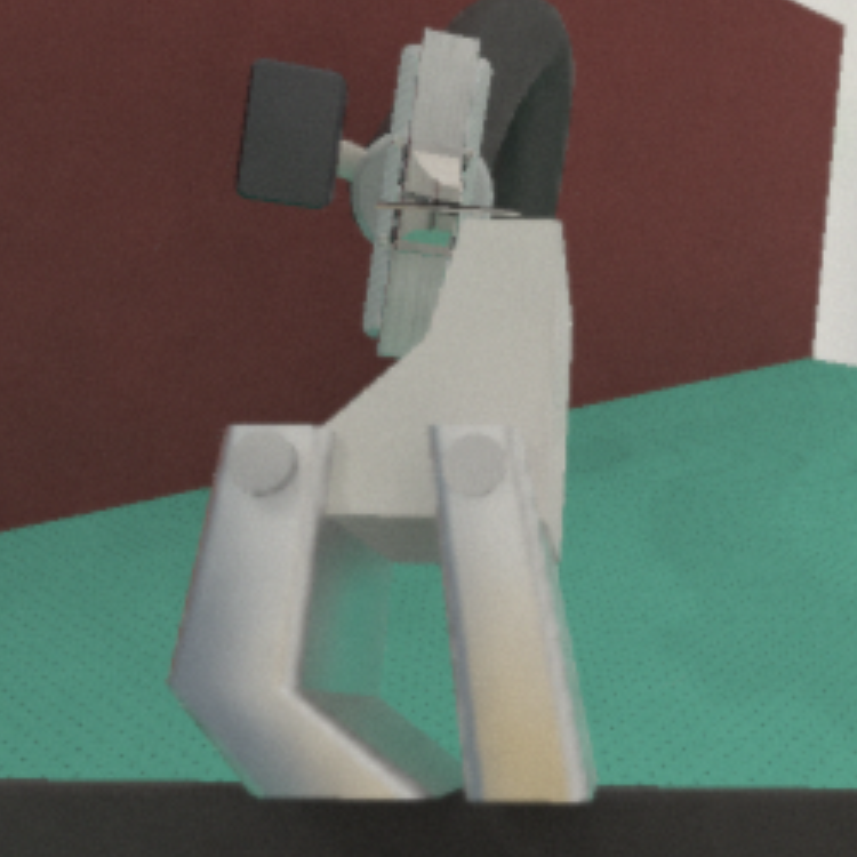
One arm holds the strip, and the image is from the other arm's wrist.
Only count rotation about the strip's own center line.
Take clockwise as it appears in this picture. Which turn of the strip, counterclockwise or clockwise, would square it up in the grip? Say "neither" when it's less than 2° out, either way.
clockwise
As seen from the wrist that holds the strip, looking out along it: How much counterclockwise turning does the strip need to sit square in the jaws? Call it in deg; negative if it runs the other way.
6
